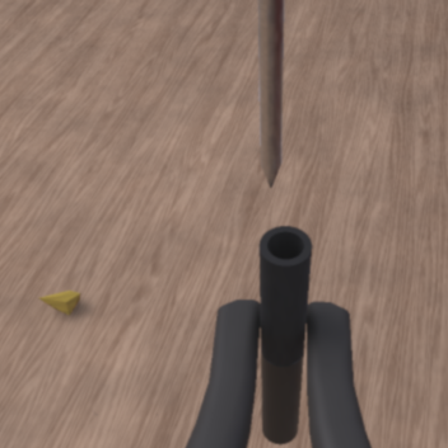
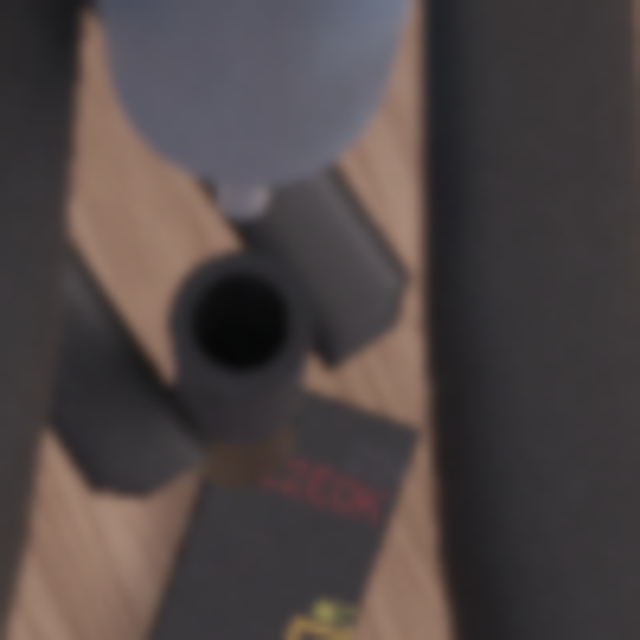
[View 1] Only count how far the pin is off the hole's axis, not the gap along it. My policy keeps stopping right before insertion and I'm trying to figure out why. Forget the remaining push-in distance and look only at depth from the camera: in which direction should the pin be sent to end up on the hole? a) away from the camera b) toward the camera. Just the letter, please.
a

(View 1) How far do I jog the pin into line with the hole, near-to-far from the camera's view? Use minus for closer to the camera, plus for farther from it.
+3 mm

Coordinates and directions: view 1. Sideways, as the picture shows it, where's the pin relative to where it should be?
Too far left
